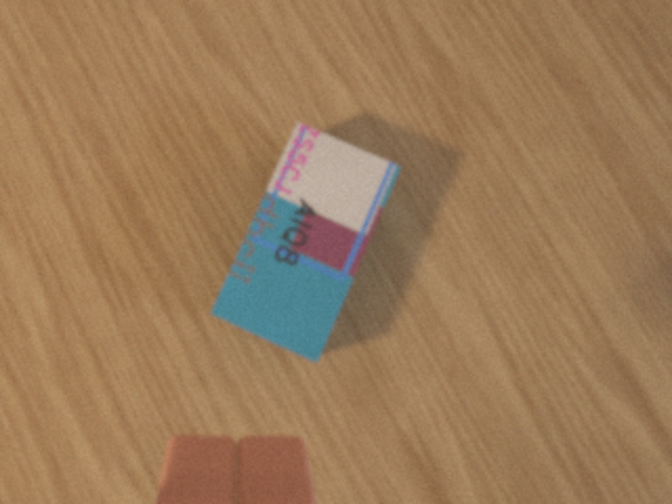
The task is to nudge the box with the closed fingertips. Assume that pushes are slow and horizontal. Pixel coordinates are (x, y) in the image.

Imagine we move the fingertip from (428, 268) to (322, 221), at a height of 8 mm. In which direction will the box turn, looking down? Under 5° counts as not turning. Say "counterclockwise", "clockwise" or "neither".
counterclockwise
